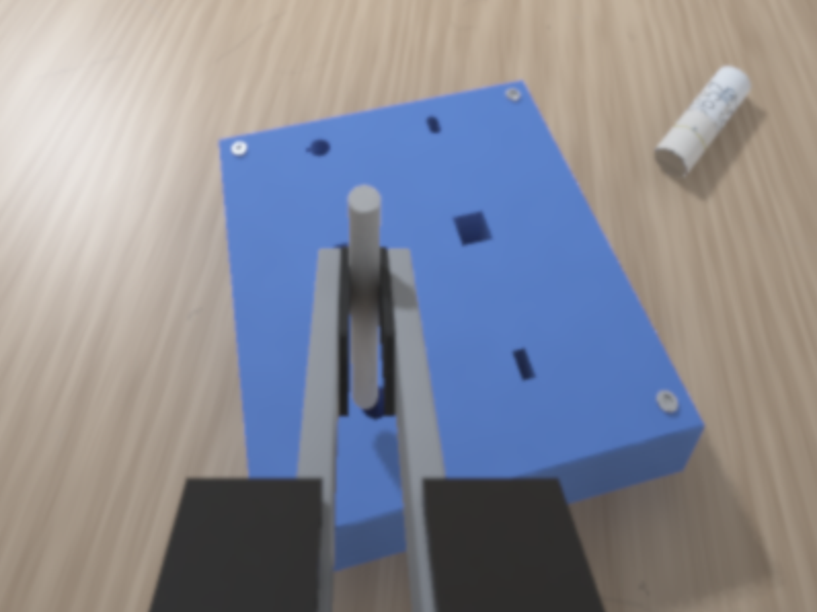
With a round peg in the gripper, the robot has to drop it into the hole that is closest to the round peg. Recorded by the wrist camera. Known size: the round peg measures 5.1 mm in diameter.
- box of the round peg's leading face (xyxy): [352, 381, 377, 409]
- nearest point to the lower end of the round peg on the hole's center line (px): (375, 386)
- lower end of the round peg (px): (364, 395)
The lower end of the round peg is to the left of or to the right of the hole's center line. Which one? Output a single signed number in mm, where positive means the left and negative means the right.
2.2
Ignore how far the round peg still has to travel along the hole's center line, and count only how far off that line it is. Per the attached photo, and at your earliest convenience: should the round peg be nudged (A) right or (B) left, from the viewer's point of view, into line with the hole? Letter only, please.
A
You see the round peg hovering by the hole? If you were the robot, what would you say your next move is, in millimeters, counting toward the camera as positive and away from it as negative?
-1.6 mm
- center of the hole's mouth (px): (375, 402)
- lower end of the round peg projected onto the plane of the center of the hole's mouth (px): (365, 411)
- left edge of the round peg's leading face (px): (352, 395)
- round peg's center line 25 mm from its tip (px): (364, 331)
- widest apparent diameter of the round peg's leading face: 27 px
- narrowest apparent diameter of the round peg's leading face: 25 px
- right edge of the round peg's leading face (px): (377, 394)
